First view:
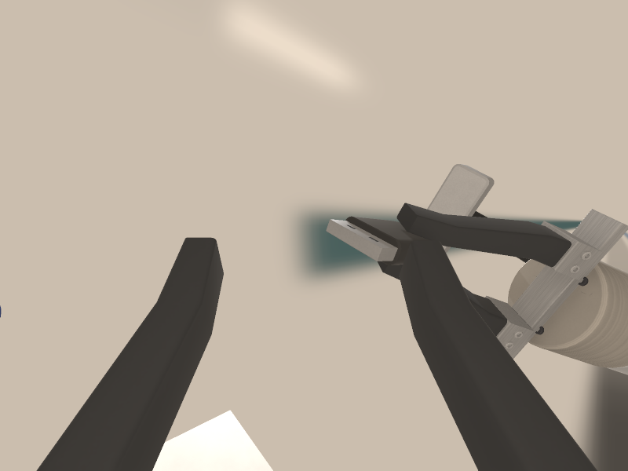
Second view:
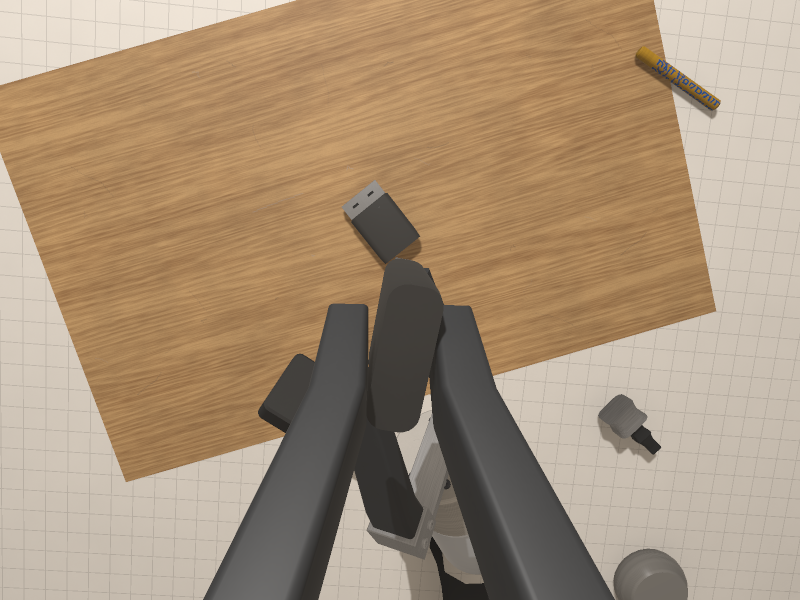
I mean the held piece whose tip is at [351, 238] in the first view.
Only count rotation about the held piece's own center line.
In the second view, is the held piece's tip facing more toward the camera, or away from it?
away

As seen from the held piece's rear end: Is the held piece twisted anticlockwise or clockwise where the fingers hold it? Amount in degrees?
clockwise, 10°
